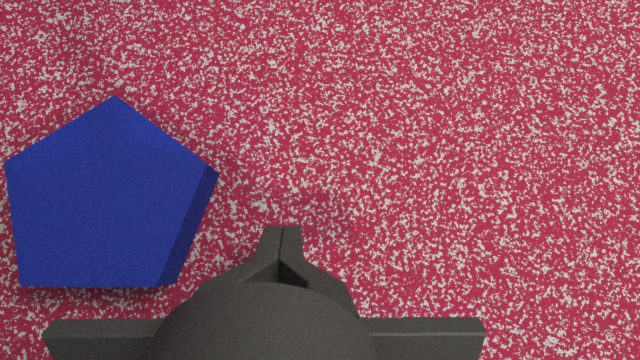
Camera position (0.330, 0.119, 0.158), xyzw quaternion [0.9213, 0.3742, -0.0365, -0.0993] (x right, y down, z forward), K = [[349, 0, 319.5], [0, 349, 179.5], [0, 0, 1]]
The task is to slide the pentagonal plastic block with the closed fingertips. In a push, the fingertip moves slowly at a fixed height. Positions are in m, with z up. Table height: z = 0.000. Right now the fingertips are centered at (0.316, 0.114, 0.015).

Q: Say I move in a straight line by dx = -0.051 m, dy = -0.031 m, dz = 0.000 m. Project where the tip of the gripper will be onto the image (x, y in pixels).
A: (142, 205)

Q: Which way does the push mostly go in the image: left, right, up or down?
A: left

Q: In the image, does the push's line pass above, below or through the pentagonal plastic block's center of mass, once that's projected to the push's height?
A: Through it

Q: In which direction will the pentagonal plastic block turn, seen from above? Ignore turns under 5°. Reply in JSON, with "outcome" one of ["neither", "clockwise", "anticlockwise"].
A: {"outcome": "neither"}

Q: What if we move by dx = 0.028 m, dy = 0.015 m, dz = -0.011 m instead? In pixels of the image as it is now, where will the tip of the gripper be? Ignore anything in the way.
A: (358, 261)

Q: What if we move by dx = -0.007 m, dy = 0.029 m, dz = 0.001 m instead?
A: (321, 175)

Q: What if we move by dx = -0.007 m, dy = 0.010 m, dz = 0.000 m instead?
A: (288, 208)
